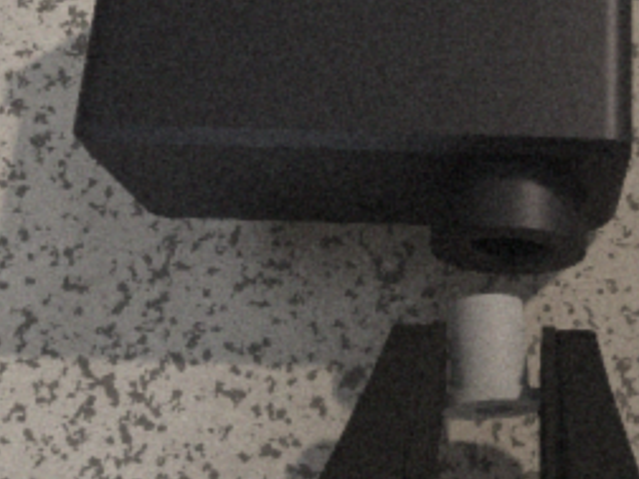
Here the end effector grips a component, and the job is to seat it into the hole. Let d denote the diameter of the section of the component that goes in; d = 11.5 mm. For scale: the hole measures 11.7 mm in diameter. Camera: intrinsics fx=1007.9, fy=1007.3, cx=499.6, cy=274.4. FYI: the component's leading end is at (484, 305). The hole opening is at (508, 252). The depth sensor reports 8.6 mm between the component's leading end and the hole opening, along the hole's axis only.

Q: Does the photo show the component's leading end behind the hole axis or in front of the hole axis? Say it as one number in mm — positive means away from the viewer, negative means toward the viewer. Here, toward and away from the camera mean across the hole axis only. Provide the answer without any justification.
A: 0

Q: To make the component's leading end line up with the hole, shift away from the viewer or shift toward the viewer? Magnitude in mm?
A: 0 mm

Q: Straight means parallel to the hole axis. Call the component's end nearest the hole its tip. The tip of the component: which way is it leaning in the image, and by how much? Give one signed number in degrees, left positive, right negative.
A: 7°

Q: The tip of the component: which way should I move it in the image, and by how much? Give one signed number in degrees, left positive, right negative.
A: -7°

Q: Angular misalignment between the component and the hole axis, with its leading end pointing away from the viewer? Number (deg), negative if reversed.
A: 2
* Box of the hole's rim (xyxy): [470, 240, 545, 263]
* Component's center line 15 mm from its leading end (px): (492, 401)
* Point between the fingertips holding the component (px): (493, 360)
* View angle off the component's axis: 73 degrees
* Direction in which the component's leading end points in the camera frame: [-0.08, -0.94, 0.32]
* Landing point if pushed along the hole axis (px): (487, 252)
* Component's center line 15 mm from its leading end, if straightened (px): (480, 402)
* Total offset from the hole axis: 3 mm
